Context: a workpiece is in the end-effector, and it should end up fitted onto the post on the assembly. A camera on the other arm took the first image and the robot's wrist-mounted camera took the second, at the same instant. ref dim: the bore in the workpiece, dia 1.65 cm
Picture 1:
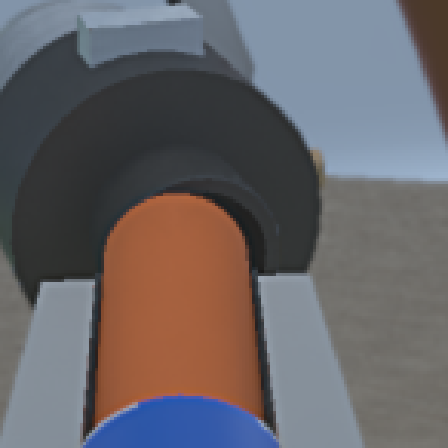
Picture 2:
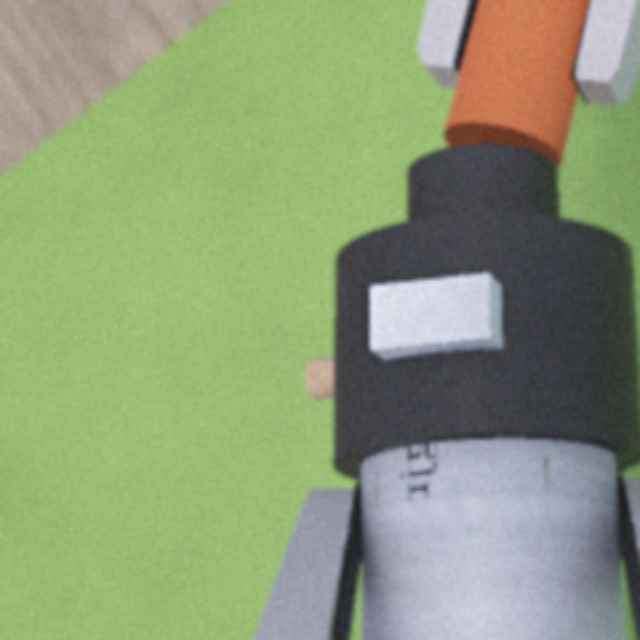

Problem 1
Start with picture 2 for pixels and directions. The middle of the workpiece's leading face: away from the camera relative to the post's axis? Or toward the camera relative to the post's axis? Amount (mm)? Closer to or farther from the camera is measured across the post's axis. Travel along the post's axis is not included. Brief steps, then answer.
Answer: Picture 2: leading end at (482, 170), post at (502, 148)
Picture 1: leading end at (198, 260), post at (176, 260)
Let g be the gap along the axis, d the offset away from picture 2's camera, and s the offset to the right in picture 2
s ≈ -1.8 mm
In picture 2 it looks 3.5 mm out along the axis: 0.93 g + 0.36 d = 3.5
In picture 1 it looks -0.1 mm out along the axis: 0.43 g - 0.84 d - 0.33 s = -0.1
Solving: g = 2.9 mm, d = 2.3 mm
Answer: Away, 2.3 mm

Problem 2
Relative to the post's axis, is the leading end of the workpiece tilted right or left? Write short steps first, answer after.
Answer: Leading end at (482, 170)
50 mm back along its center line: (491, 546)
If it were straight, that would be at (387, 536)
The difference has a component of 102.7 px right
At about 8.04 px/mm, that's 102.7 / 8.04 = 12.8 mm
Its rear end leans asin(12.8 / 50) = 15° that way, so its leading end points left
Answer: Left
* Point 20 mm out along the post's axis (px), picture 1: (174, 190)
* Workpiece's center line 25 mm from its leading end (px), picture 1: (147, 193)
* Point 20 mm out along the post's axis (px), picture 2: (466, 288)
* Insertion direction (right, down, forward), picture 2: [0.22, -0.92, 0.33]
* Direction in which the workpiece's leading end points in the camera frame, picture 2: [-0.04, -0.94, 0.33]
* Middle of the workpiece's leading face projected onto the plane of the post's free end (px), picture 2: (487, 151)
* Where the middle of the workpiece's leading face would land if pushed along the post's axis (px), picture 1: (198, 271)
